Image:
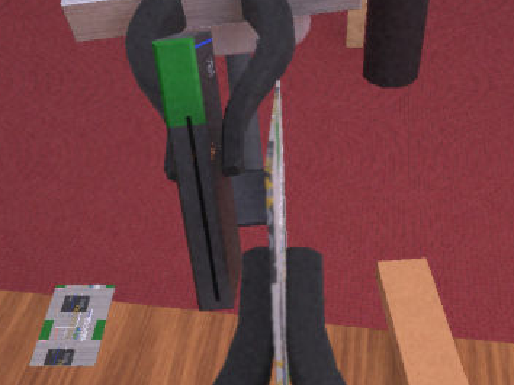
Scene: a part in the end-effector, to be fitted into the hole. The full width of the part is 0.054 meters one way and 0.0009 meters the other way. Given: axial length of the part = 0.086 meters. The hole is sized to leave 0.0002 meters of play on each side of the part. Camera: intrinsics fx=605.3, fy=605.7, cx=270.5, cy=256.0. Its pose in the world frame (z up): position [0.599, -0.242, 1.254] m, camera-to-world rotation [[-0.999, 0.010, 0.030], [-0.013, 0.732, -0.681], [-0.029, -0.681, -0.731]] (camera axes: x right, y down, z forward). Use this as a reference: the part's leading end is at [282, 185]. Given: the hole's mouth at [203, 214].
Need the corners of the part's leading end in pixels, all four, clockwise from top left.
[276, 86], [280, 86], [288, 273], [285, 273]
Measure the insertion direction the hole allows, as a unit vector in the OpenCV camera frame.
[0.02, -0.39, 0.92]
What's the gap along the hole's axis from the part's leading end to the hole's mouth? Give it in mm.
4.6 mm
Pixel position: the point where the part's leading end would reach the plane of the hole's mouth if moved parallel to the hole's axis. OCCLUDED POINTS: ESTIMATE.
[282, 180]
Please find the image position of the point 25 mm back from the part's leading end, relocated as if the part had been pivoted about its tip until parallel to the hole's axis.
[282, 216]
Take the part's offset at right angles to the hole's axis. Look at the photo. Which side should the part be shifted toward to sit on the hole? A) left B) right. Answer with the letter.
A
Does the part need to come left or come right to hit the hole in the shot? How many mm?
Left, 19.2 mm
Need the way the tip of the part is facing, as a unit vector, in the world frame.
[0.00, -0.91, -0.41]
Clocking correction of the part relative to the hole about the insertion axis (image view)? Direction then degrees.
CCW 3 deg
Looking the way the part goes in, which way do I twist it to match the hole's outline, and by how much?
Counterclockwise, 3°
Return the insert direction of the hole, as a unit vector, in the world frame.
[0.00, -0.91, -0.41]
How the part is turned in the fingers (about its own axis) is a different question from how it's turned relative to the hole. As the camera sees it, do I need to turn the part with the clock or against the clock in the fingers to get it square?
with
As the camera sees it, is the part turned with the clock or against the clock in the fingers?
against
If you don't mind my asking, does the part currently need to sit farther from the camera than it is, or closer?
farther
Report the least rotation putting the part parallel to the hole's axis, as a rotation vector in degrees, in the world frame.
[0, 0, 0]
